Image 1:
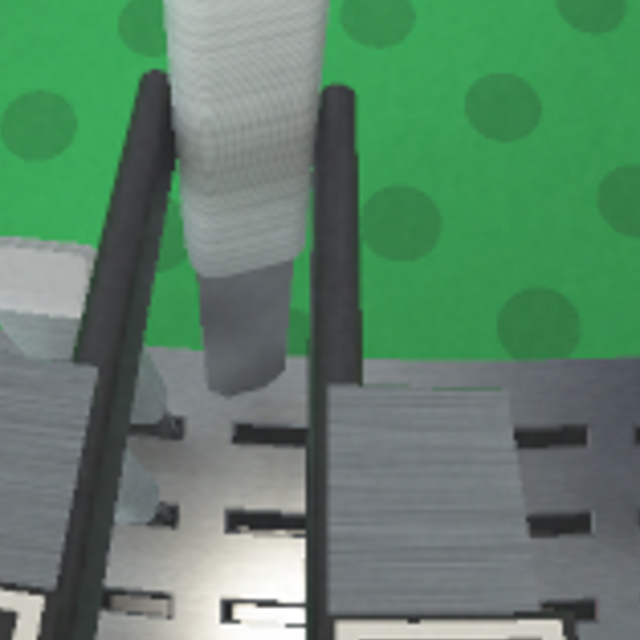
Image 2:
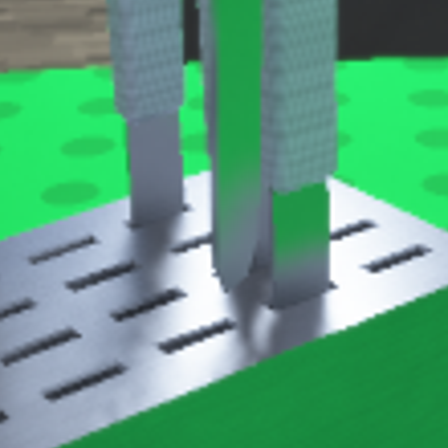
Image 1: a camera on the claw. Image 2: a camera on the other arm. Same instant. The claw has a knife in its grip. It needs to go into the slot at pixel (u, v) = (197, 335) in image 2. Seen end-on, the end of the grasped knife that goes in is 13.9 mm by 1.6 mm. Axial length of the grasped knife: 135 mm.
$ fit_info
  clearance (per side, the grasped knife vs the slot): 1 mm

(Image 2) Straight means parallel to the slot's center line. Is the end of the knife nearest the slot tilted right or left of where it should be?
left
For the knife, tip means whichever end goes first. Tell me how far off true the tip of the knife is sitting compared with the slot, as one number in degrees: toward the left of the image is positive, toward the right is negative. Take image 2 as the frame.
2°
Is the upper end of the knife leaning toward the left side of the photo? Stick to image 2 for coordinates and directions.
No
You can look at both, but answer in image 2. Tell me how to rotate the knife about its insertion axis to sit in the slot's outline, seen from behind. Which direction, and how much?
Clockwise, 20 degrees
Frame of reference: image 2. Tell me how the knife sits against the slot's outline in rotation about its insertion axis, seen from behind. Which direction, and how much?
Counterclockwise, 20 degrees
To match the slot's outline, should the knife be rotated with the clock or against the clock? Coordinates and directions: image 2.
with
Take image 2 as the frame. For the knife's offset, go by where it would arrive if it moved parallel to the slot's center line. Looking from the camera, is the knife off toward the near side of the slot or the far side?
Near side
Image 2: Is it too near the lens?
Yes
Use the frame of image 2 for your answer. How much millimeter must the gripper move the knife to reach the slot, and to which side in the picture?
7.9 mm to the left
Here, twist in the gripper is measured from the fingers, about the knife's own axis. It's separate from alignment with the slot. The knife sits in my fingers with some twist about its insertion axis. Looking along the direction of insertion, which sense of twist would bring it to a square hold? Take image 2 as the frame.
Clockwise
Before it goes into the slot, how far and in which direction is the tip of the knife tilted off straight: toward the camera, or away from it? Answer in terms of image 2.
7° away from the camera
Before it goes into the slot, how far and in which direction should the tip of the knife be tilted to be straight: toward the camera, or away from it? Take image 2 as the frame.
7° toward the camera
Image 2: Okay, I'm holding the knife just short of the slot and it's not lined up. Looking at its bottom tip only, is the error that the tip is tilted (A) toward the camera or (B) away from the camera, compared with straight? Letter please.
B
